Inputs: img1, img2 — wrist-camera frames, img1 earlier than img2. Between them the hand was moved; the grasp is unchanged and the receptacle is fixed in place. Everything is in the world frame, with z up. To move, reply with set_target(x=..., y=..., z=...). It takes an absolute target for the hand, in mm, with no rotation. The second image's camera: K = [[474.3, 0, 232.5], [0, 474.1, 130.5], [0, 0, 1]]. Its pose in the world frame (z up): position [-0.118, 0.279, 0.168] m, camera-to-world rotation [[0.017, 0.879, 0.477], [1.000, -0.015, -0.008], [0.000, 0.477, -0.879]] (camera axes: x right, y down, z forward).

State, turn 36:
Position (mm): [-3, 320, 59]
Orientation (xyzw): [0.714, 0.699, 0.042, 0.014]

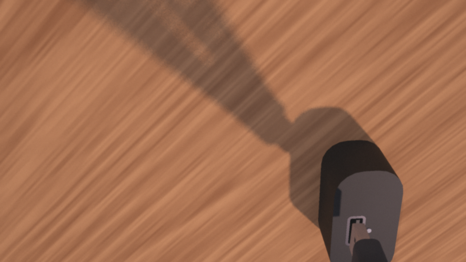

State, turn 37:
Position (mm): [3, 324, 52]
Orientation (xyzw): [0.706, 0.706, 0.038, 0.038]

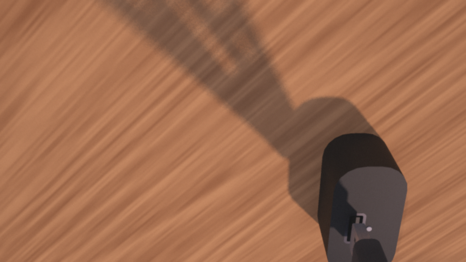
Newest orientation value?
[0.706, 0.706, 0.038, 0.038]

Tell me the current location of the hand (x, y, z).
[3, 324, 52]

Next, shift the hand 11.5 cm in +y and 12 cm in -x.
set_target(x=-117, y=439, z=52)
